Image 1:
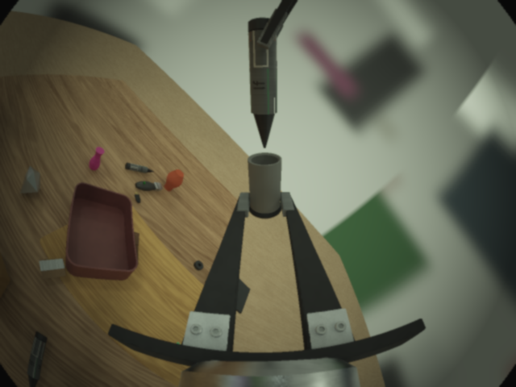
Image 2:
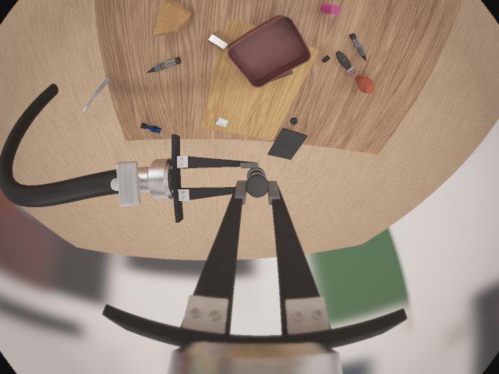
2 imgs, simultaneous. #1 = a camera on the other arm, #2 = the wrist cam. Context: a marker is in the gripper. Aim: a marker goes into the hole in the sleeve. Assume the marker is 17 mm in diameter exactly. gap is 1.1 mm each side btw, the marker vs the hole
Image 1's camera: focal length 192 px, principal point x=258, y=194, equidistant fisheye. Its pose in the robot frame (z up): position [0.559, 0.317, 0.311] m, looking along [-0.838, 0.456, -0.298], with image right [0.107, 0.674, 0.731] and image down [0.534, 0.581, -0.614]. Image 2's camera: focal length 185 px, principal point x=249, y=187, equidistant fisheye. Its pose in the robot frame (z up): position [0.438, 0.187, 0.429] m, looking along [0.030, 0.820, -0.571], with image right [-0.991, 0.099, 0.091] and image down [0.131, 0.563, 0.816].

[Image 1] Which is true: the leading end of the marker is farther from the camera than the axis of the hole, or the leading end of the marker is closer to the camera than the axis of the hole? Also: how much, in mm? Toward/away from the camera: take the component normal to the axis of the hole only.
0.0 mm
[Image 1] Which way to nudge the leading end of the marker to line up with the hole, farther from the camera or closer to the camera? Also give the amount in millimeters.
0.0 mm
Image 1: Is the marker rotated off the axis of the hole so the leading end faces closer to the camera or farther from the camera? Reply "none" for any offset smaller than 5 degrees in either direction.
none
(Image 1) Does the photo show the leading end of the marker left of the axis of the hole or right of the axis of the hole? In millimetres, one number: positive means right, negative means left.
0.0
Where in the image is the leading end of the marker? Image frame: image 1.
x=264, y=148
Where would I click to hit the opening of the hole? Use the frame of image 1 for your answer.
x=264, y=158
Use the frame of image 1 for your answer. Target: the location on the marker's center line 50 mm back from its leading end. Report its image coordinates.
x=263, y=73
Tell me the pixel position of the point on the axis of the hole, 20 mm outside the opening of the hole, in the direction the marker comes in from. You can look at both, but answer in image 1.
x=264, y=131
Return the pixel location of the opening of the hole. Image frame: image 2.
x=256, y=178
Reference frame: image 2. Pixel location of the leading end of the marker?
x=256, y=178
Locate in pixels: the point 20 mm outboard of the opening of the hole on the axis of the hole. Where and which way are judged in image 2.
x=256, y=179
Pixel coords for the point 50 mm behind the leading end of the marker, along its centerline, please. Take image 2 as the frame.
x=256, y=182
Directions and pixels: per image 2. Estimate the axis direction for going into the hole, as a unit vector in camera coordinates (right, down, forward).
[0.03, -0.11, 0.99]
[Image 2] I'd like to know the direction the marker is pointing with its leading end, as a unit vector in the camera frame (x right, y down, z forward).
[0.03, -0.11, 0.99]
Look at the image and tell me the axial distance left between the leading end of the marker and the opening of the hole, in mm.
7.9 mm
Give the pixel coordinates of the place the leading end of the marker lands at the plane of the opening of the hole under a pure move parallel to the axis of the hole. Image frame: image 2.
x=256, y=178
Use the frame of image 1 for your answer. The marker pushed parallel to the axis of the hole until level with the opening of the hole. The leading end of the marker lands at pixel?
x=264, y=158
